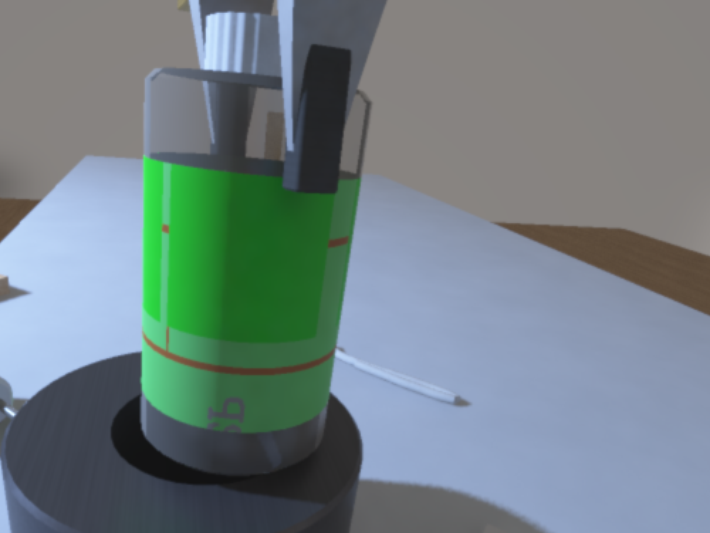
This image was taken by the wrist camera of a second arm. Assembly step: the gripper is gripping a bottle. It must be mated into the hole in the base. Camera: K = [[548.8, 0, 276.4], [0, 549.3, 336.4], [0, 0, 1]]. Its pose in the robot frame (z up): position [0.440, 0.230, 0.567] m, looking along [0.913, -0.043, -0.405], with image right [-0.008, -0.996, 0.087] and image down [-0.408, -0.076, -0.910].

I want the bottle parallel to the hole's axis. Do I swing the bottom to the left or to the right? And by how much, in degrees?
1° right
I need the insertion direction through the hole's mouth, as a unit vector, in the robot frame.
[0.00, 0.00, -1.00]
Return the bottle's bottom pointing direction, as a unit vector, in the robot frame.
[-0.05, 0.01, -1.00]
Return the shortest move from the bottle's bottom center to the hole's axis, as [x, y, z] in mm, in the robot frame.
[2.0, 8.3, 0.0]
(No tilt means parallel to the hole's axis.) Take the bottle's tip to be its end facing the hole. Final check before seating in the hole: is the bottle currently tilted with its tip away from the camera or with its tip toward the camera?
It is tilted with its tip 3° toward the camera.
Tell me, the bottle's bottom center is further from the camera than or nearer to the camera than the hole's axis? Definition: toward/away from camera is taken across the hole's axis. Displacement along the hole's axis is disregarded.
Nearer
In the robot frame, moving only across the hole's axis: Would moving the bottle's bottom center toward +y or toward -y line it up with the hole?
+y
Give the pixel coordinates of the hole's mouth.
(206, 425)
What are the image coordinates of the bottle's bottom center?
(233, 425)
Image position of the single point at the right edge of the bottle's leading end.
(314, 429)
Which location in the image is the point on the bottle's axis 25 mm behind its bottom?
(239, 348)
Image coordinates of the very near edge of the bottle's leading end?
(233, 475)
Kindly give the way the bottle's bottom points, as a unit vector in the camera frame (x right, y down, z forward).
[-0.10, 0.93, 0.36]
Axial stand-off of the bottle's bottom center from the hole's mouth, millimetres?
2 mm
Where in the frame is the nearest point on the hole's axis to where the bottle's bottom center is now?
(206, 419)
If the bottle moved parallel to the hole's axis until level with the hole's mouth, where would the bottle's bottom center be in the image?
(233, 430)
